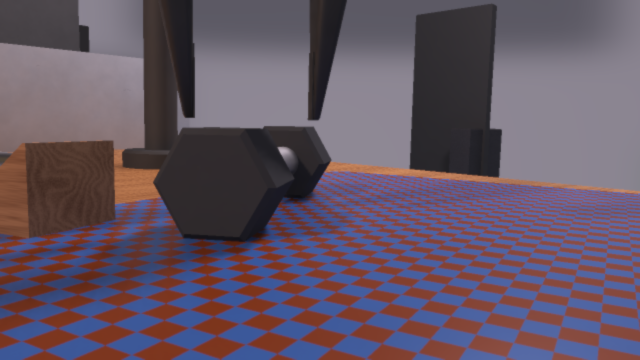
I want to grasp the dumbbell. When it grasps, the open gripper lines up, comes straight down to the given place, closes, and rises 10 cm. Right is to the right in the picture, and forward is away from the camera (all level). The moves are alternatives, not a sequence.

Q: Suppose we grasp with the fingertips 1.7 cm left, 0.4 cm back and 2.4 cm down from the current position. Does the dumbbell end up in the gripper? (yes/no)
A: no

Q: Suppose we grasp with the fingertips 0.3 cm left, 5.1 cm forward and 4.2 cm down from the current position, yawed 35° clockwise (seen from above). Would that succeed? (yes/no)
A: yes

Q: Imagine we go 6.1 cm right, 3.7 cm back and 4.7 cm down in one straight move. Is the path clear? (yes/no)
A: no
